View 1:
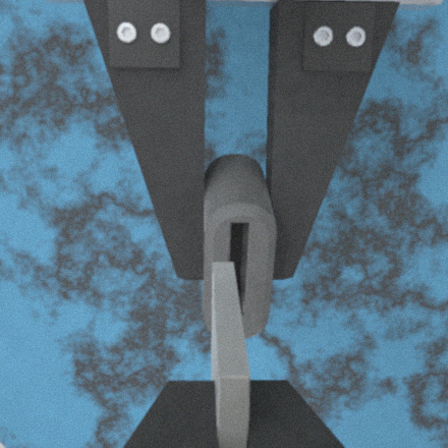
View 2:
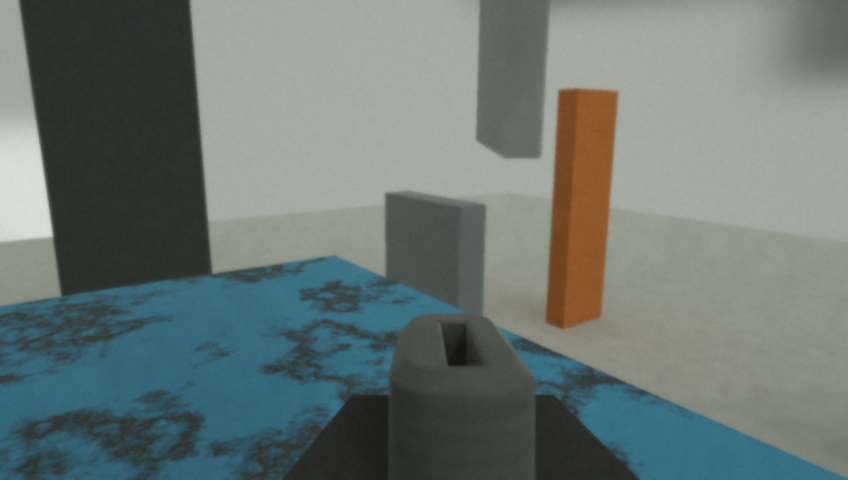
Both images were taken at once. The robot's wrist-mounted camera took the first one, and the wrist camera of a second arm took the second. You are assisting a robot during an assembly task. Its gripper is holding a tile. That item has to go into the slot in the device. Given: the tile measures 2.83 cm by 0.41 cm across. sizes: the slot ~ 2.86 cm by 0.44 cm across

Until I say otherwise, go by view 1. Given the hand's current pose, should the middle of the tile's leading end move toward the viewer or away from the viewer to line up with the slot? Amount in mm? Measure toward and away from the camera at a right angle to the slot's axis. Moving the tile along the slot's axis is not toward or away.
away, 6 mm
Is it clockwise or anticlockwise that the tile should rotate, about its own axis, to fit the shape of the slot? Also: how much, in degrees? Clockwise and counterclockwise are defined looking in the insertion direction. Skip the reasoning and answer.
0 deg
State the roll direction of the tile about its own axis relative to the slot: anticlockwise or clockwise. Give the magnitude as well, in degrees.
0 deg
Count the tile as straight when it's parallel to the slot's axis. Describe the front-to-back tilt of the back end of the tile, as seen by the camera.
Leaning toward the camera
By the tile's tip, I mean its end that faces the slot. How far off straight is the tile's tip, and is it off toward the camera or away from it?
13°, away from the camera
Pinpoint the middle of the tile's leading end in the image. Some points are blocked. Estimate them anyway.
x=221, y=326
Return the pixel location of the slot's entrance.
x=237, y=272
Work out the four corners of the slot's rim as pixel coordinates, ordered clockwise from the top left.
x=231, y=223, x=249, y=223, x=244, y=316, x=227, y=316
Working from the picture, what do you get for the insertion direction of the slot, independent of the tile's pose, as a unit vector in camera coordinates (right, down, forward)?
[-0.03, -0.48, 0.88]
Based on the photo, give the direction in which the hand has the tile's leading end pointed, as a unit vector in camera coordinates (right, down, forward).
[-0.03, -0.28, 0.96]
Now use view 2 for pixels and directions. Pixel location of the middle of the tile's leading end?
x=501, y=148
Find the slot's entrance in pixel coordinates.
x=459, y=339
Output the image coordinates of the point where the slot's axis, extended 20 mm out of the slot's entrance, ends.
x=459, y=197
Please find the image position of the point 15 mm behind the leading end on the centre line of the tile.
x=506, y=25
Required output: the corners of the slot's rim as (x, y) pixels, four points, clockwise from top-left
x=440, y=321, x=466, y=321, x=486, y=365, x=448, y=365
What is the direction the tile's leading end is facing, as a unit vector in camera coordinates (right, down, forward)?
[0.00, 0.97, 0.24]
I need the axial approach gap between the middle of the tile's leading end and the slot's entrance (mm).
26 mm
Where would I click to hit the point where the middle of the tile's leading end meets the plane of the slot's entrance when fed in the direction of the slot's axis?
x=501, y=348
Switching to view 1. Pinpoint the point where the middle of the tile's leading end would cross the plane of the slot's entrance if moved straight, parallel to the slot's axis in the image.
x=217, y=253
